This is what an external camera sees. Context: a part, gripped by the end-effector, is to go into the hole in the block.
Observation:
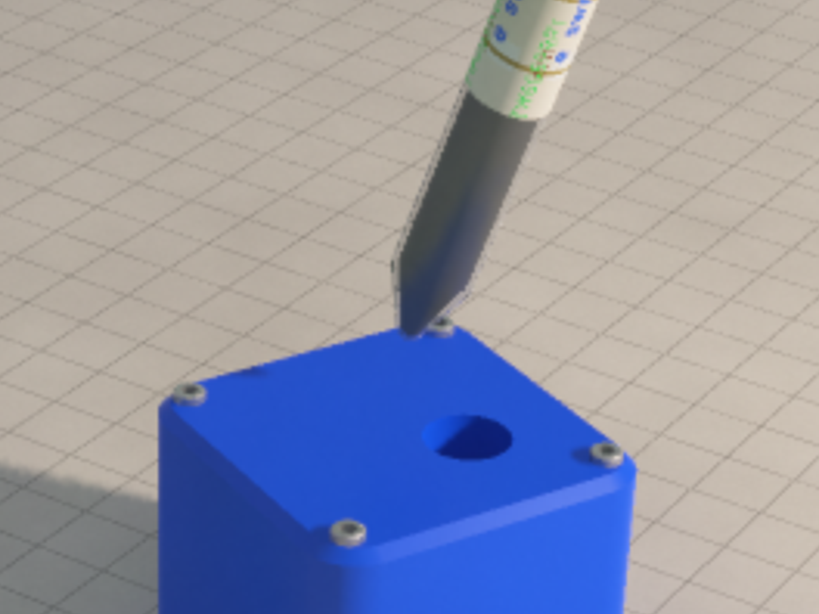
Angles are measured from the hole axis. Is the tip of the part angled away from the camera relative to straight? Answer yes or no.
yes
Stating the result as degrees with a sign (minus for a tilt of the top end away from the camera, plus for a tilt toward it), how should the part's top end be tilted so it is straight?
-7°
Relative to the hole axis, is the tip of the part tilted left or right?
Left
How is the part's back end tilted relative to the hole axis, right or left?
Right
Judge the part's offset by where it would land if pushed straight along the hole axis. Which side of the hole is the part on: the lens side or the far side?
the far side
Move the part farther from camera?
No
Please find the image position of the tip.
(406, 334)
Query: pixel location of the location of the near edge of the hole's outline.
(466, 460)
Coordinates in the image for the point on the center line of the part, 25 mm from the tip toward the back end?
(465, 194)
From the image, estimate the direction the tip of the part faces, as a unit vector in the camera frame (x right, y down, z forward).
[-0.32, 0.69, 0.64]
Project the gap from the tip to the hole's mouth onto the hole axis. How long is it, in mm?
10.7 mm
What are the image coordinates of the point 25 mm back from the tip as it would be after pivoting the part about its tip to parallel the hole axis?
(414, 174)
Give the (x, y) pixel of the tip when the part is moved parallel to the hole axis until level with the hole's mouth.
(403, 400)
